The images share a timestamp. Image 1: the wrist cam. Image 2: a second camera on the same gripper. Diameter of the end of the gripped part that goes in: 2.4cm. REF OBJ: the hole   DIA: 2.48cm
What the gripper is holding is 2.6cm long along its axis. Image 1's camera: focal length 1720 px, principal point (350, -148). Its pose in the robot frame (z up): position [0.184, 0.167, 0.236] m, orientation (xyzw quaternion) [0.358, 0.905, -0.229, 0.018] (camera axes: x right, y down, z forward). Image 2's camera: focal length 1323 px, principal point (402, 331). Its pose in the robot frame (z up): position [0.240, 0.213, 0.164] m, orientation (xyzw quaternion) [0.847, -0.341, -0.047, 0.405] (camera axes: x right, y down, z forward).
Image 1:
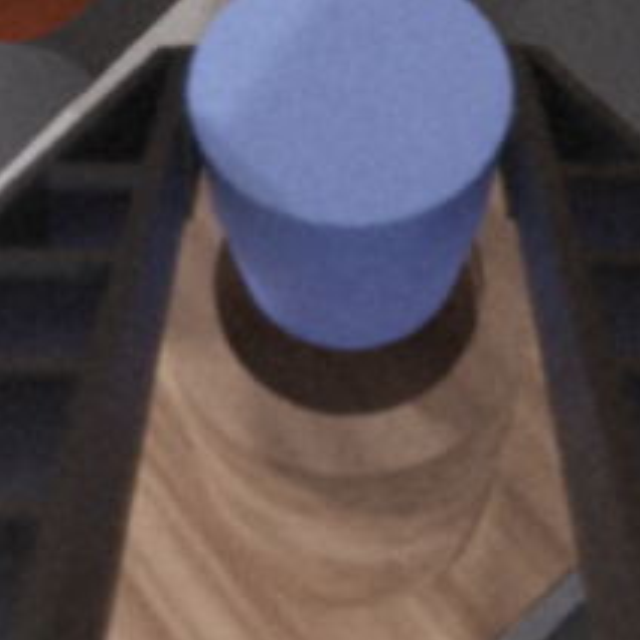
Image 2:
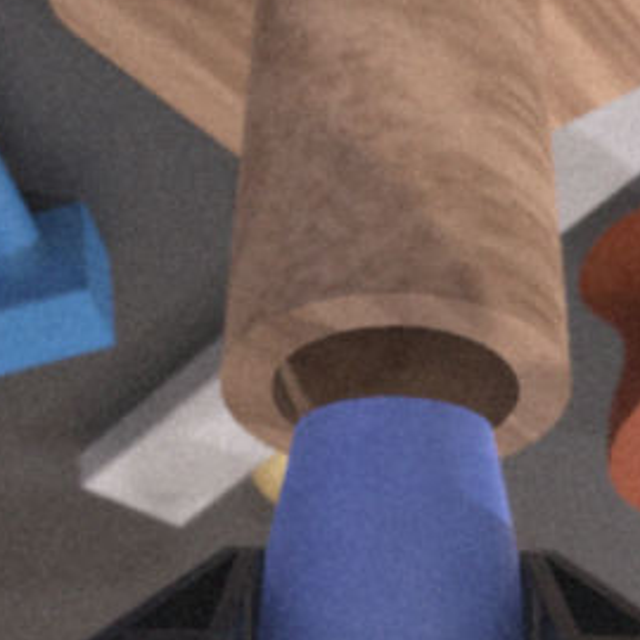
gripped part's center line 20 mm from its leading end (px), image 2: (391, 636)
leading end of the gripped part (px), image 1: (350, 247)
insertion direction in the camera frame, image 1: [0.00, 0.56, 0.83]
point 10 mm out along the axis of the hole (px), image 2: (394, 484)
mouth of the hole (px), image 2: (395, 394)
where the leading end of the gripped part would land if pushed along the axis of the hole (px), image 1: (350, 261)

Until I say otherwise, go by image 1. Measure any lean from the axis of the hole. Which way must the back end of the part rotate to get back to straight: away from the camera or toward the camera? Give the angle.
Toward the camera, 9°
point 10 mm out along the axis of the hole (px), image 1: (348, 239)
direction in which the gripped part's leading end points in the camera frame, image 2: [0.01, -0.91, 0.42]
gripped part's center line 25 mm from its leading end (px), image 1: (350, 89)
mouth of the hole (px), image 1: (348, 279)
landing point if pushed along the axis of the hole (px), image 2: (393, 403)
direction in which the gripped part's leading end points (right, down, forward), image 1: [0.00, 0.68, 0.74]
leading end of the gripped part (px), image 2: (393, 434)
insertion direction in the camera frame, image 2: [0.00, -0.83, 0.55]
